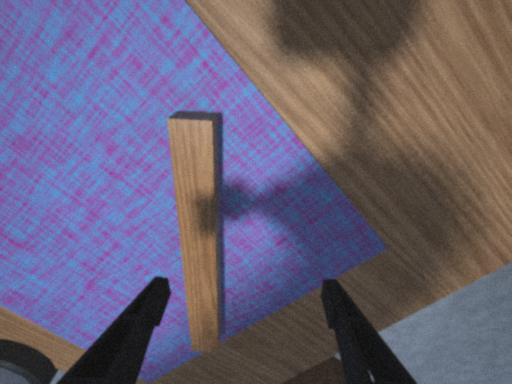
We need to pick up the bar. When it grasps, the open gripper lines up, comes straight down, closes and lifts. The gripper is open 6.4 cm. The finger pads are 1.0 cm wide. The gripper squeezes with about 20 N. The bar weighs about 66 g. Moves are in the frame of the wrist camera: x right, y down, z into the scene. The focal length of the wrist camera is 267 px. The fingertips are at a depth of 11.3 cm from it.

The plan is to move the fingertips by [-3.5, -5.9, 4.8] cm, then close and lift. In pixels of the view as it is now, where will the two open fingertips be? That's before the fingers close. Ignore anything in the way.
[137, 159] and [243, 160]

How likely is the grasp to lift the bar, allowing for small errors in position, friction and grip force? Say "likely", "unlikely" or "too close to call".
too close to call

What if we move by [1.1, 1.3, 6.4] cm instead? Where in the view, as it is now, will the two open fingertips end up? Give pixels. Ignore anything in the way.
[218, 270] and [314, 272]

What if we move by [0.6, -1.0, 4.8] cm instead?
[204, 241] and [311, 242]
